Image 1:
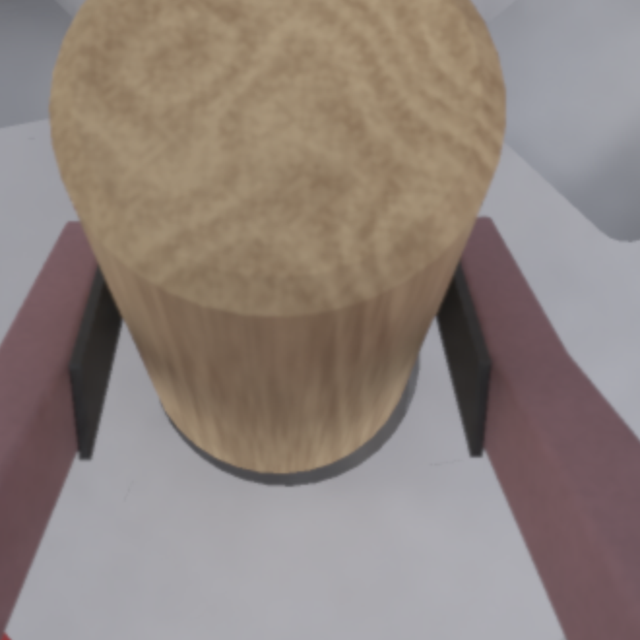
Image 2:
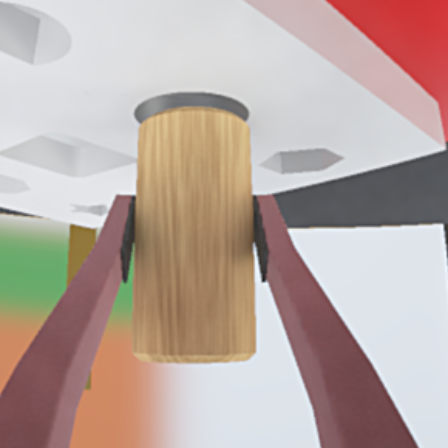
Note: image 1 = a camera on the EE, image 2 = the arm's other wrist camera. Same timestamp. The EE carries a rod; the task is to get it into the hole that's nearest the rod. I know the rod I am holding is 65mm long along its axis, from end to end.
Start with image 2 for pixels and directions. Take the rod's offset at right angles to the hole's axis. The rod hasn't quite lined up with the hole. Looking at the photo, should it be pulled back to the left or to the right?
It should be pulled back to the left.
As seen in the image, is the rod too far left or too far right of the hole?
Too far right
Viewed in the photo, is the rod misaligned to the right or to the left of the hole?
Right
